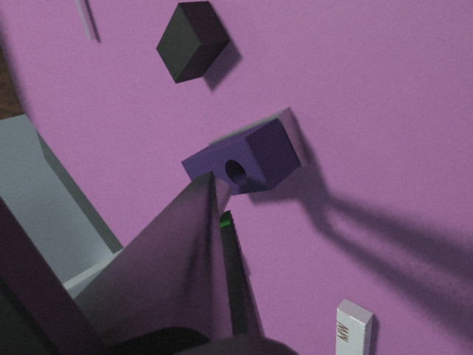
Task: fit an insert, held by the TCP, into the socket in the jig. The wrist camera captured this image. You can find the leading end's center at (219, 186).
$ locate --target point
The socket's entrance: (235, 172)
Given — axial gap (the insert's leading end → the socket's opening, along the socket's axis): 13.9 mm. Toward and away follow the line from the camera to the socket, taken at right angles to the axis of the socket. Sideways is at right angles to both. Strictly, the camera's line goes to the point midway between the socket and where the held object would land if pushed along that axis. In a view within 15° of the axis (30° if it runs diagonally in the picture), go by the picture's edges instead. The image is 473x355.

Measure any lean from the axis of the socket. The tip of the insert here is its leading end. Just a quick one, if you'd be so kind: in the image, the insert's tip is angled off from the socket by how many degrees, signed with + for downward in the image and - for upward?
-24°
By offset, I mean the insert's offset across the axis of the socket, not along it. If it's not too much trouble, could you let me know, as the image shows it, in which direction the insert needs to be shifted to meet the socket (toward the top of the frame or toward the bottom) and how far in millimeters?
Toward the top of the frame, 1 mm
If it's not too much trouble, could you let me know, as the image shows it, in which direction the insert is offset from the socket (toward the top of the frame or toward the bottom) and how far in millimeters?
Toward the bottom of the frame, 1 mm
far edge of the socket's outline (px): (229, 177)
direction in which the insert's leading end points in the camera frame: [0.37, -0.77, 0.51]
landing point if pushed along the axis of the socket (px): (236, 174)
